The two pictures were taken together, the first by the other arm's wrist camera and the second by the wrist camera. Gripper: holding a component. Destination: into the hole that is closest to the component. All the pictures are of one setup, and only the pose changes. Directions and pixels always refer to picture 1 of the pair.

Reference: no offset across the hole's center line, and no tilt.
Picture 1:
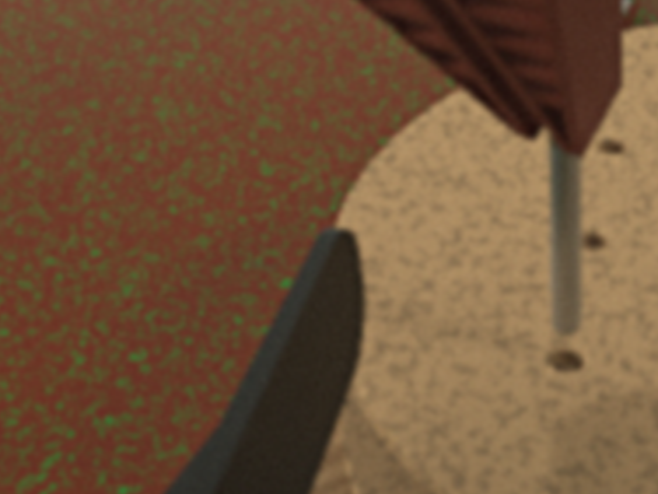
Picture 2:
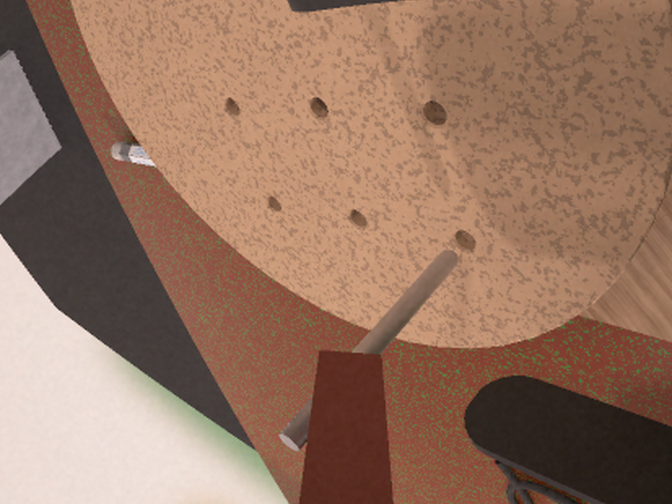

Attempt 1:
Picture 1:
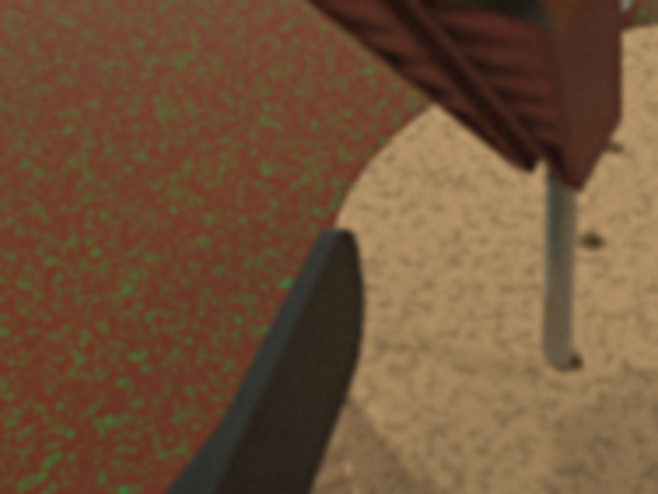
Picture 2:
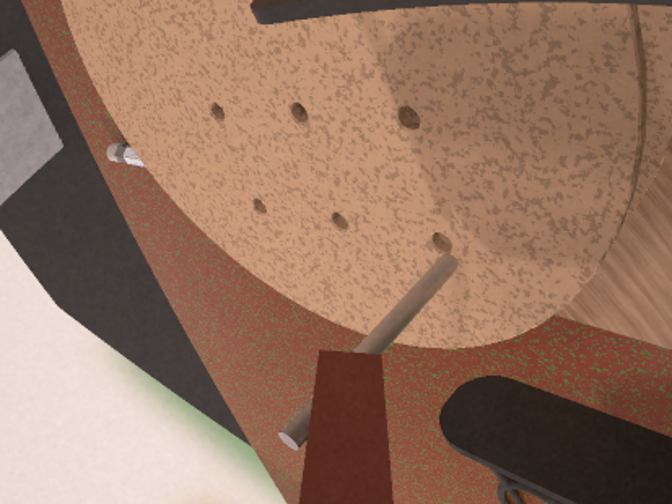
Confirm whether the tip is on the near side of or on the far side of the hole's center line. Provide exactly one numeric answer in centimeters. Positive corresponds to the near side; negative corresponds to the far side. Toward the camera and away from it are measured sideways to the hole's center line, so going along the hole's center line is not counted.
0.5
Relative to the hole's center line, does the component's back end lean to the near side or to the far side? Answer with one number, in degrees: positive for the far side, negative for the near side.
-1
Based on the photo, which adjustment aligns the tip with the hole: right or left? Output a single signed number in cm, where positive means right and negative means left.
0.1
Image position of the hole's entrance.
[566, 358]

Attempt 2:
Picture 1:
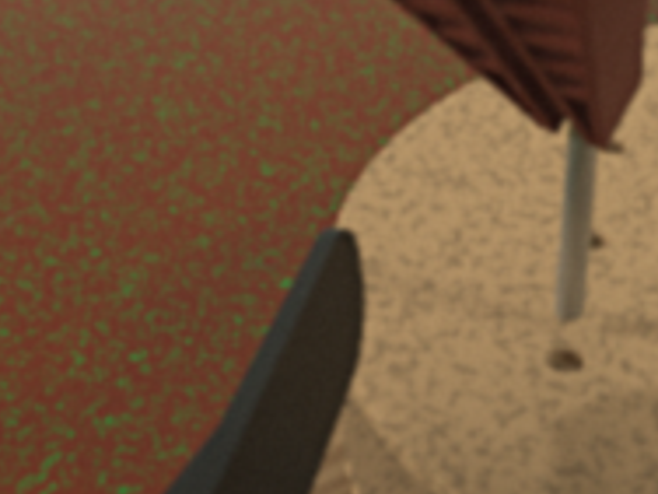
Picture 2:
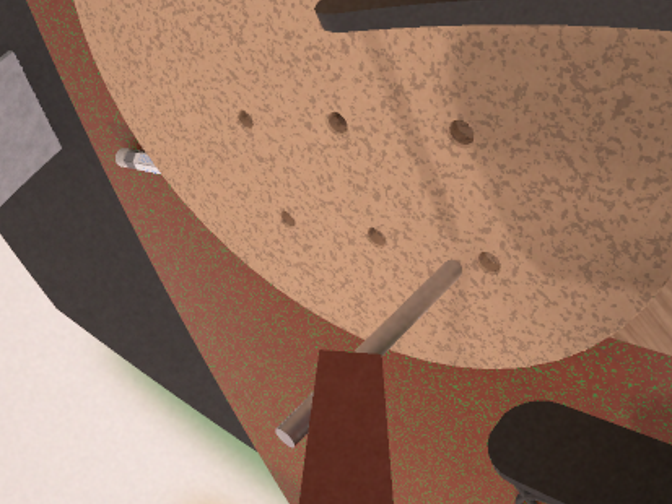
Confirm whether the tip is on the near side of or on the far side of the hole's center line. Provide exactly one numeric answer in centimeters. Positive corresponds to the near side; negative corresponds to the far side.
-0.6
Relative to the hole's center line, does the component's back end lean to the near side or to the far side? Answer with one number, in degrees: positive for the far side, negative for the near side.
1
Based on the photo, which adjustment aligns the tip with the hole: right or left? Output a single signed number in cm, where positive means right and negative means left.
0.0
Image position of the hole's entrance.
[566, 358]
